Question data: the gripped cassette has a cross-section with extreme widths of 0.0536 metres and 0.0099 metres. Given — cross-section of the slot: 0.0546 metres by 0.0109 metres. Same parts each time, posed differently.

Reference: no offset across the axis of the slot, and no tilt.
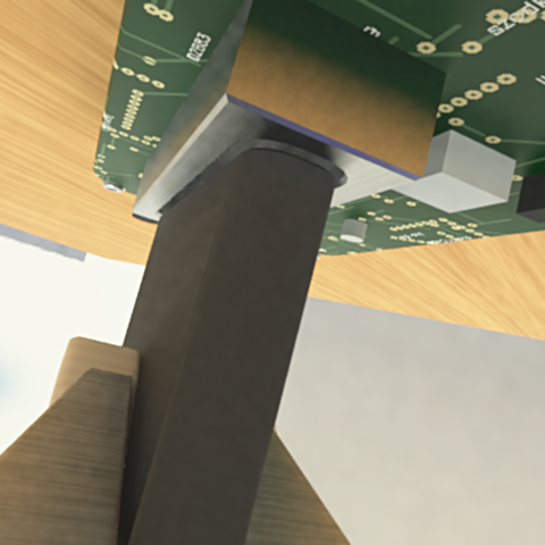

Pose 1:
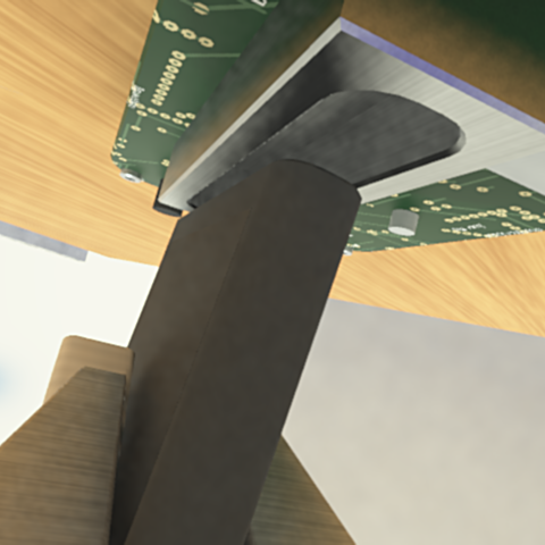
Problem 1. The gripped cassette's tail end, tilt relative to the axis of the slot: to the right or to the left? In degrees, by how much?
5 deg left
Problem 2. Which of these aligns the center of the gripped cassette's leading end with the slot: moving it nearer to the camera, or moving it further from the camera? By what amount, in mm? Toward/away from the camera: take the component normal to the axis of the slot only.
11.4 mm nearer
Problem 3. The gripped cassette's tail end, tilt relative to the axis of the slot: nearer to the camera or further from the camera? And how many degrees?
1 deg nearer
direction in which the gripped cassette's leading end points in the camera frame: [0.34, -0.93, 0.15]

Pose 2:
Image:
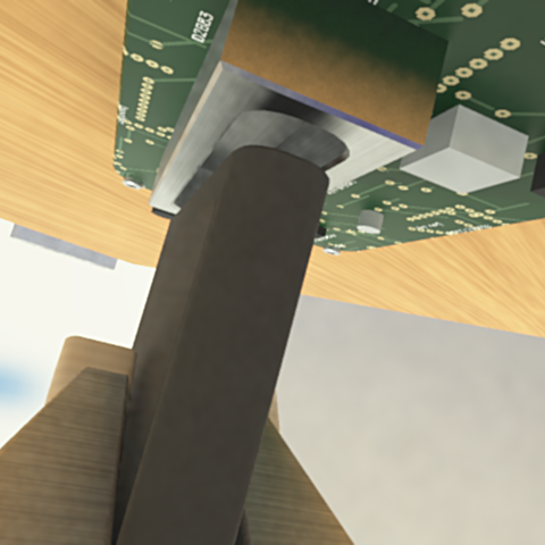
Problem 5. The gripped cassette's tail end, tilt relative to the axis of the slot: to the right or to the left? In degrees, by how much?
0 deg
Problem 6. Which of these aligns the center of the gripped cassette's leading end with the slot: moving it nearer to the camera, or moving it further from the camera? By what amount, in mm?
0.2 mm nearer
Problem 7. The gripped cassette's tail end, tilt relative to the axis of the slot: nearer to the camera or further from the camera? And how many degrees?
0 deg
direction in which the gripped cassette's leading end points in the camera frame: [0.26, -0.96, 0.13]

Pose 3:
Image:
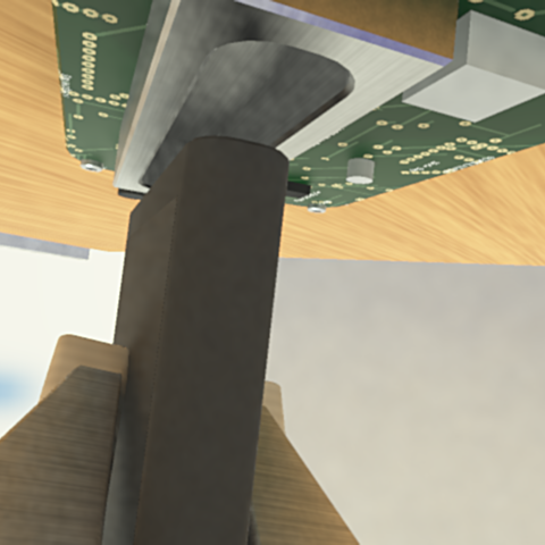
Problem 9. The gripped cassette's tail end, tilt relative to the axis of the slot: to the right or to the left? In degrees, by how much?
0 deg
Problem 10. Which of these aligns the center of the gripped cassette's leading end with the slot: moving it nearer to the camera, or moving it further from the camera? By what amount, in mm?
8.8 mm nearer
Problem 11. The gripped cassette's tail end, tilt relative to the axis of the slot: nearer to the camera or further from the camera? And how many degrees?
0 deg
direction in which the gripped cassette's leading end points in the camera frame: [0.11, -0.99, 0.07]

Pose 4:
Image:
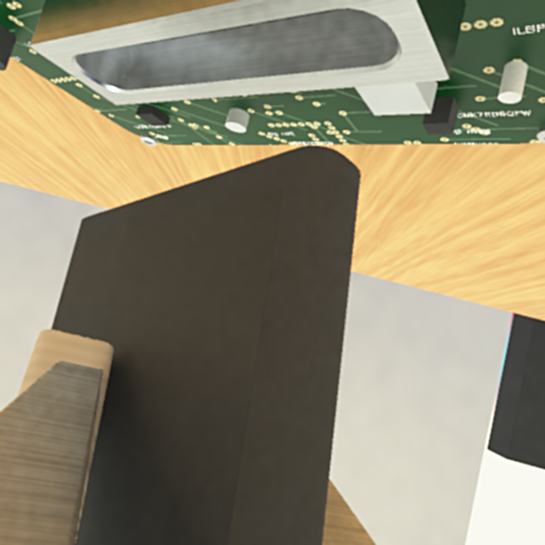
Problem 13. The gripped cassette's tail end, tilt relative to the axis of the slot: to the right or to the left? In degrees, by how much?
4 deg right
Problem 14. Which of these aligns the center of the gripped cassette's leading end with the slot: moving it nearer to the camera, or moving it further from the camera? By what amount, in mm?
4.0 mm nearer
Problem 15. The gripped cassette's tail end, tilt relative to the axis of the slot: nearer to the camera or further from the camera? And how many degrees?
11 deg nearer
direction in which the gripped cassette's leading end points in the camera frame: [0.15, -0.94, 0.30]
